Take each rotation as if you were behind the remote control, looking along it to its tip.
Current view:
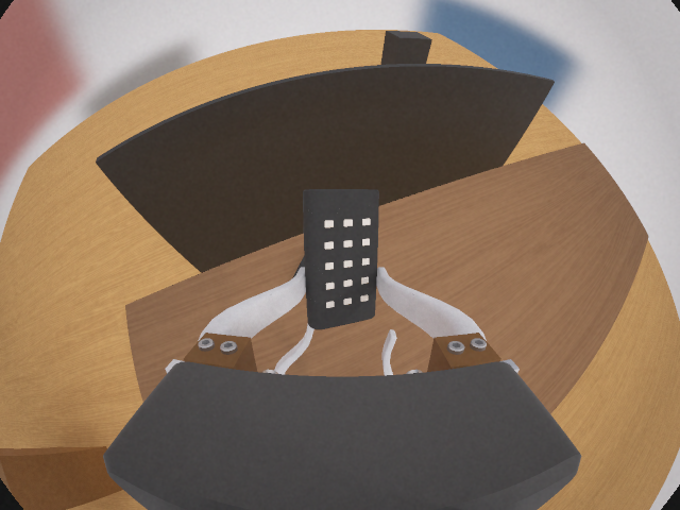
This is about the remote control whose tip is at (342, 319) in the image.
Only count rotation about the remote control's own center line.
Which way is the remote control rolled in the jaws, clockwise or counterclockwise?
Counterclockwise
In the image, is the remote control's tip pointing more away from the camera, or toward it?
Away
